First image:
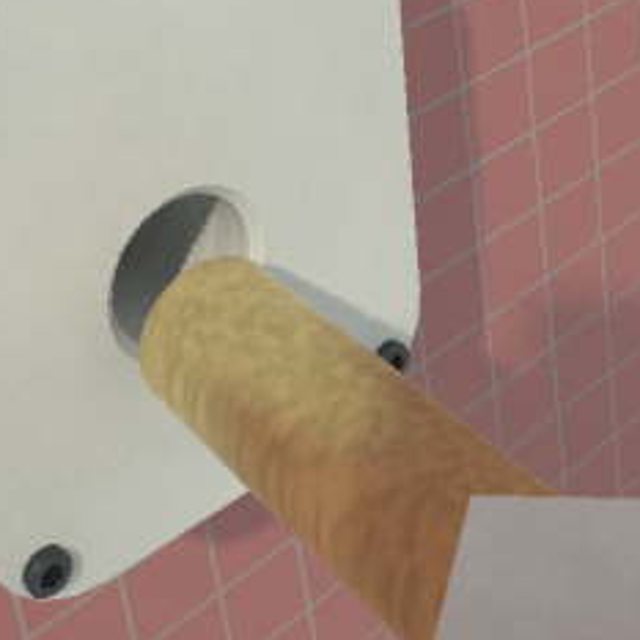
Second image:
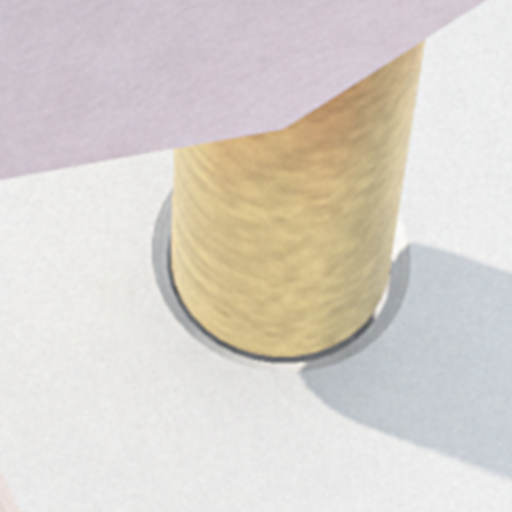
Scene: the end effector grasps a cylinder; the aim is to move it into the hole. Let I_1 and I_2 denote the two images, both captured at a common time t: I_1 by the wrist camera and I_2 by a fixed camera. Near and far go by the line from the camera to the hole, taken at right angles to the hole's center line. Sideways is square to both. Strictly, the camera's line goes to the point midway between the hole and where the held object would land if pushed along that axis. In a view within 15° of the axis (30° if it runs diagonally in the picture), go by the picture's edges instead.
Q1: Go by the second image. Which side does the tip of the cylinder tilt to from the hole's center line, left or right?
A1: Right
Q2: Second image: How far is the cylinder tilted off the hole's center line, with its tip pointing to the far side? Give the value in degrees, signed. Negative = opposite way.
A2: 2.6
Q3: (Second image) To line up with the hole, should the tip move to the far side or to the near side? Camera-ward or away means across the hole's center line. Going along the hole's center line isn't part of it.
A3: Far side
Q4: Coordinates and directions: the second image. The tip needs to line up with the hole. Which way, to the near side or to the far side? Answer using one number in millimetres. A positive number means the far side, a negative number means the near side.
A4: 3
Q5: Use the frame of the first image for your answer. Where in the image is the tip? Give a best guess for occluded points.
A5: (199, 321)
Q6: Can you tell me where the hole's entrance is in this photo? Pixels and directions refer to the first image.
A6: (189, 276)
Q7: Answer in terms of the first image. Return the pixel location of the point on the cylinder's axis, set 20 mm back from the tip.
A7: (322, 429)
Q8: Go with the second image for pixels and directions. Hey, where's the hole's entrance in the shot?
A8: (280, 254)
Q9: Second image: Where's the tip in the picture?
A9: (280, 268)
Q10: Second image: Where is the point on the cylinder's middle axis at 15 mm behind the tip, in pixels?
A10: (288, 170)
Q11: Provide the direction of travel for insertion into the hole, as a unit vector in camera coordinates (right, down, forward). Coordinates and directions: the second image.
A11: [0.00, 0.43, 0.90]
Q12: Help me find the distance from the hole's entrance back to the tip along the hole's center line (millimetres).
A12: 4 mm
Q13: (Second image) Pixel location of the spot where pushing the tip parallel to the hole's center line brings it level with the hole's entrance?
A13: (274, 292)
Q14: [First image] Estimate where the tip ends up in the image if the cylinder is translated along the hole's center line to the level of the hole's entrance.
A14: (177, 305)
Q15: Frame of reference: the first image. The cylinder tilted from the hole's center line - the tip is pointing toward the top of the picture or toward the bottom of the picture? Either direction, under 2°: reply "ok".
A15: Up
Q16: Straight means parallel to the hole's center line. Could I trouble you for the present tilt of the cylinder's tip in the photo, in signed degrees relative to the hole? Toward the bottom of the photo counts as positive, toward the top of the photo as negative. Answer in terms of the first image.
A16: -3.3°
